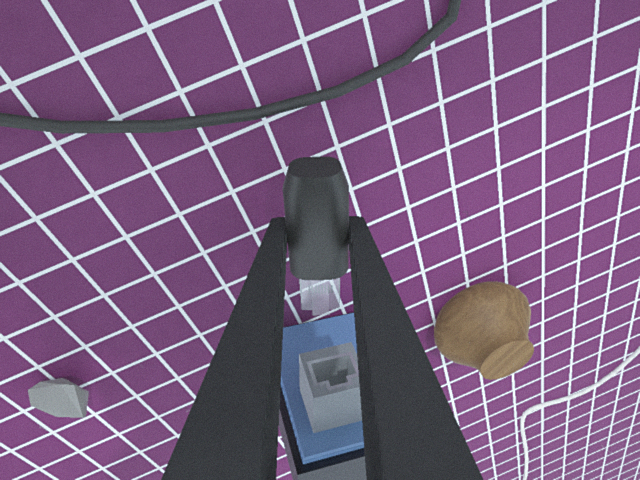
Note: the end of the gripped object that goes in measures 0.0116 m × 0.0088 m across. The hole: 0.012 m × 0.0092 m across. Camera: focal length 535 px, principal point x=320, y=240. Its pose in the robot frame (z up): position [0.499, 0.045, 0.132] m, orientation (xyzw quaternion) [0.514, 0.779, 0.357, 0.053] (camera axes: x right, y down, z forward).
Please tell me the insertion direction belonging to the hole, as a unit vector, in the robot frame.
[0.88, 0.48, 0.00]
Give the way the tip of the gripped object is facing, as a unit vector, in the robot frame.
[0.86, 0.51, 0.00]
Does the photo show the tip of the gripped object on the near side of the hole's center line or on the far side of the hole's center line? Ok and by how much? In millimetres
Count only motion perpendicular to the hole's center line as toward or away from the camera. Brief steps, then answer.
Tip at x=320, y=302, hole at x=333, y=368
Gap along the axis ≈ 12.0 mm
Pushed straight in, it lands at x=320, y=328
Its miss has a component of 39.9 px to the far side
Scale that way ≈ 2.54 px/mm
Offset = 39.9 / 2.54 = 15.7 mm
So: far side, 15.7 mm
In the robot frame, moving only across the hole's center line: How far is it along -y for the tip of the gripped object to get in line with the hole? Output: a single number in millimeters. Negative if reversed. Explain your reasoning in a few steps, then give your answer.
Move right ≈ 4.5 mm, along [-0.45, 0.83, 0.31]
Move to the far side ≈ -15.7 mm, along [-0.15, 0.28, -0.95]
y: 4.5 × 0.83 + -15.7 × 0.28 = -0.7 mm
So: 0.7
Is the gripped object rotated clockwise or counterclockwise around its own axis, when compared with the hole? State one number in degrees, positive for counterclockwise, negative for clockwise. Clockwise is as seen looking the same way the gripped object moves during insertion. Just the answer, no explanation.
-16
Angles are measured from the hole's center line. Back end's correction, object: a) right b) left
a
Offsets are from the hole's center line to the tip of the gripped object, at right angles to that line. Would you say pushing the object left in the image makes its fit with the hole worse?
Yes
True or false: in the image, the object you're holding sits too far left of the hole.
True
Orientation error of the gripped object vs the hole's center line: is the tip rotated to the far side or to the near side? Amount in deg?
far side, 1°
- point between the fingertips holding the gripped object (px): x=317, y=222
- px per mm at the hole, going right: 3.3
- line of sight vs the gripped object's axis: 43°
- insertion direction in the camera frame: [-0.01, 0.77, 0.63]
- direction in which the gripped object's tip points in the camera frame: [0.03, 0.77, 0.64]
